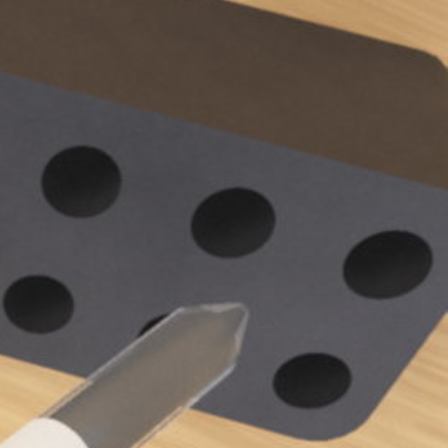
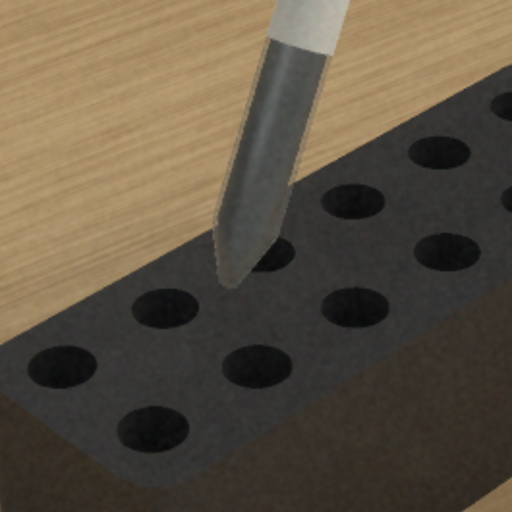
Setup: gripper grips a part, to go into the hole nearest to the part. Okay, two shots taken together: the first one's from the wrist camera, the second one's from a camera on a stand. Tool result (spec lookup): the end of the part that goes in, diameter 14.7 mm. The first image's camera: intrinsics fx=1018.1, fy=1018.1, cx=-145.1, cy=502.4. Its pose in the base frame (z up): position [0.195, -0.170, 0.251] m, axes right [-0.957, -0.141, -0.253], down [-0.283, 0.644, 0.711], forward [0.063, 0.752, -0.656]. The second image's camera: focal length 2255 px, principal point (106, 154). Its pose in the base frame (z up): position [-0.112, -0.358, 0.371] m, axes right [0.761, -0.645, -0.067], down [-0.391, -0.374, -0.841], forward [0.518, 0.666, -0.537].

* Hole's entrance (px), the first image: (232, 224)
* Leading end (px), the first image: (239, 312)
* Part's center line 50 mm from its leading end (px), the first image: (74, 444)
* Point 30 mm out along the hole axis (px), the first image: (230, 313)
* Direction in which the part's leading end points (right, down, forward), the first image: [0.71, -0.52, 0.47]
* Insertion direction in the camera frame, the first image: [0.25, -0.71, 0.66]
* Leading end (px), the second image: (227, 286)
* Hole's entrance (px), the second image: (257, 366)
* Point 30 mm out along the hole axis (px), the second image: (252, 255)
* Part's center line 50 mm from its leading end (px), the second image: (293, 65)
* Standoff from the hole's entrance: 21.4 mm
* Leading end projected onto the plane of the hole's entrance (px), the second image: (230, 364)
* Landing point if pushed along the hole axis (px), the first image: (239, 249)
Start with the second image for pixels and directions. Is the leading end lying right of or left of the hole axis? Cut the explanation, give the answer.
Left
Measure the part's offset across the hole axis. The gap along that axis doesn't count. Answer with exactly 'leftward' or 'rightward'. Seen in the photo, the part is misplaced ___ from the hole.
leftward
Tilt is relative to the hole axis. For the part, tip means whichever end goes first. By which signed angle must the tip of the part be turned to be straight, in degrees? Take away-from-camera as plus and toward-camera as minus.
+25°
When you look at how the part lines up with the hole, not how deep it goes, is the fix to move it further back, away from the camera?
No
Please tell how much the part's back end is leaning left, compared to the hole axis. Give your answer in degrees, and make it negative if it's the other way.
-19
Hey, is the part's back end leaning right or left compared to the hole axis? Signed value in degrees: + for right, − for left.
+19
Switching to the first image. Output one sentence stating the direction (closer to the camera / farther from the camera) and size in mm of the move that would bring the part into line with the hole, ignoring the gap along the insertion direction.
Move it 5.8 mm closer to the camera.
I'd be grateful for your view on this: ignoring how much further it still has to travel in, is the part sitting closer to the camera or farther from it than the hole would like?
farther
